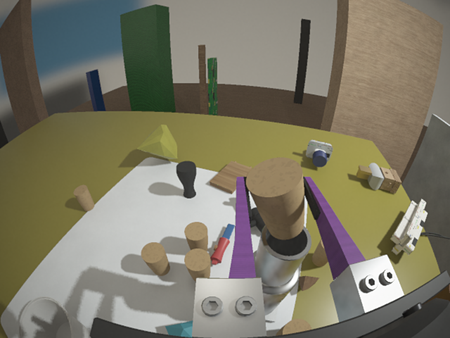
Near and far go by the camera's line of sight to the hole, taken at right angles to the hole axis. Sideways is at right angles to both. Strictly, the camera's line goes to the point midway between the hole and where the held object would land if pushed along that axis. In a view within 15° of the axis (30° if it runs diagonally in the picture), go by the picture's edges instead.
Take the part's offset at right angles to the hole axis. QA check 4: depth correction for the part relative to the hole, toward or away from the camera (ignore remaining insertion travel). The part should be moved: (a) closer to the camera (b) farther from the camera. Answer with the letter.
a

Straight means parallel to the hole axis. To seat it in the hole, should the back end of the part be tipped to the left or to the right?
right

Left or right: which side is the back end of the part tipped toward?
Left

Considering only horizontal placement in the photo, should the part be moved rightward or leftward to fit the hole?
It should be moved rightward.

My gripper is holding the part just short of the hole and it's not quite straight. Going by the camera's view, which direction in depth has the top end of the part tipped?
Toward the camera

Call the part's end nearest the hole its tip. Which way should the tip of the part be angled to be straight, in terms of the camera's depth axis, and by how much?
Toward the camera, 10.7°

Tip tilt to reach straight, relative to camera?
10.7° toward the camera.
